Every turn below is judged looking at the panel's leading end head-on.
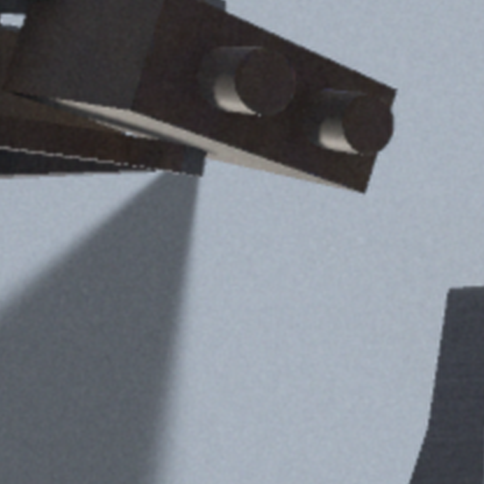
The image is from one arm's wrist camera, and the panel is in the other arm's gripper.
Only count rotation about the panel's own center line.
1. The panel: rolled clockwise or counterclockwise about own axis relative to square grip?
Clockwise
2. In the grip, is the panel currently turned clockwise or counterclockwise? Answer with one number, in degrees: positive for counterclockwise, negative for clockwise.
-8
